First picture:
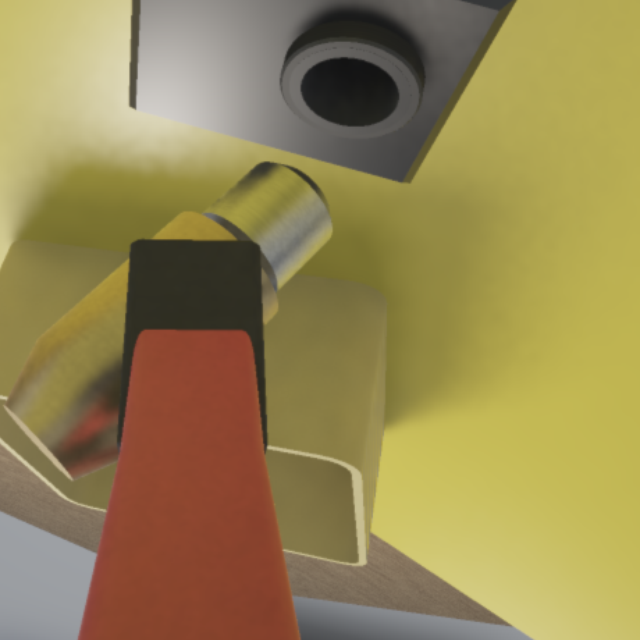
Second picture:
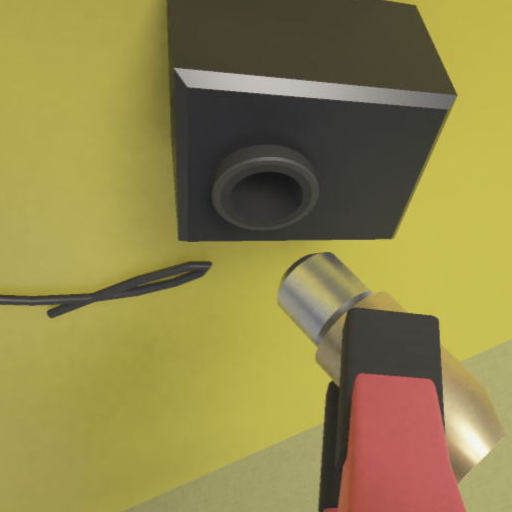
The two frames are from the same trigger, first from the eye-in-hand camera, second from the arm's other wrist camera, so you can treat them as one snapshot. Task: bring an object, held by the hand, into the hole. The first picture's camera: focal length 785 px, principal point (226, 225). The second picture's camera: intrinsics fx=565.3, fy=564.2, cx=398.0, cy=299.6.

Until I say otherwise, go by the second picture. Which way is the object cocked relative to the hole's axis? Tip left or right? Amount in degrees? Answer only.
29 degrees left

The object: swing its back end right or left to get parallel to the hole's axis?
Left

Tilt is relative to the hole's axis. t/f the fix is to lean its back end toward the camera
true
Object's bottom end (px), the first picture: (301, 194)
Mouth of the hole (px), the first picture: (349, 93)
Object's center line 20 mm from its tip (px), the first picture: (190, 299)
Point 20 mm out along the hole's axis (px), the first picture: (324, 211)
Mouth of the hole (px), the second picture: (267, 197)
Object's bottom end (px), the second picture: (300, 273)
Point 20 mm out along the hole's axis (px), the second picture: (282, 285)
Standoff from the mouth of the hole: 18.1 mm
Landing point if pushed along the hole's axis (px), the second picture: (284, 196)
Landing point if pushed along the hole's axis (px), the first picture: (325, 89)
